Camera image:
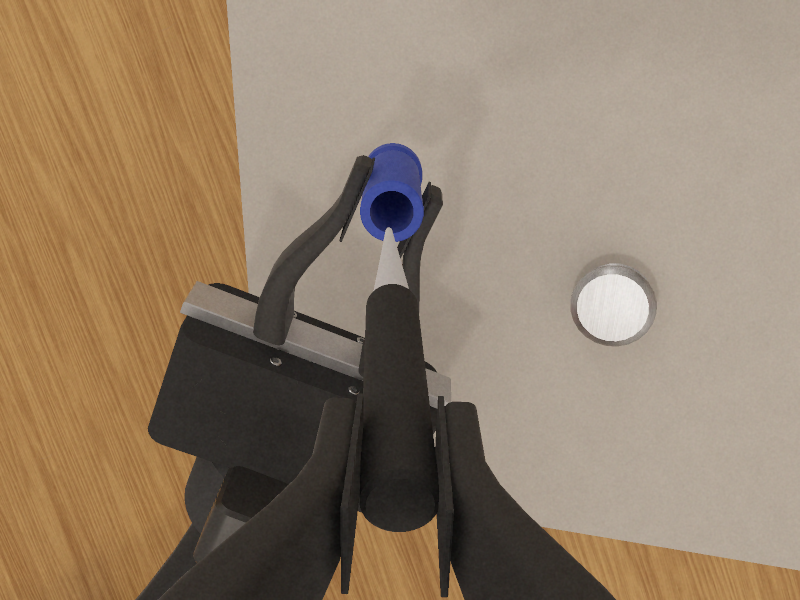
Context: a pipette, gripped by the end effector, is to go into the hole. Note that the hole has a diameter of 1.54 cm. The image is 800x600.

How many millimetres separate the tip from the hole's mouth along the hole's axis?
25.9 mm
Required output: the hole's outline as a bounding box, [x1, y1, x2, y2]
[369, 190, 413, 233]
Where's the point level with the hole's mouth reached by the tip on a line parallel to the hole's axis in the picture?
(389, 208)
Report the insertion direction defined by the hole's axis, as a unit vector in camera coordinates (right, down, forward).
[0.00, -0.39, 0.92]
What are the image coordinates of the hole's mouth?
(391, 212)
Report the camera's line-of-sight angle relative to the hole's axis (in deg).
16
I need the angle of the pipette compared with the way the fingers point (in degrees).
5
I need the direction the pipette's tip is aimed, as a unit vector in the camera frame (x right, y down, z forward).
[-0.03, -0.44, 0.90]
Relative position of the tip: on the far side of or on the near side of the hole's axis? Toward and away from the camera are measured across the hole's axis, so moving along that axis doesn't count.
Near side
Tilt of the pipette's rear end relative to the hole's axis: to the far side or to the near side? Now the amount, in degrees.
3 degrees to the far side
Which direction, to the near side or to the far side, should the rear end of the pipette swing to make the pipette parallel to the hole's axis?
Near side
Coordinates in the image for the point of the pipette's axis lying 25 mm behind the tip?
(390, 261)
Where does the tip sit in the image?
(388, 230)
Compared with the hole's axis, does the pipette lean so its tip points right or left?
Left
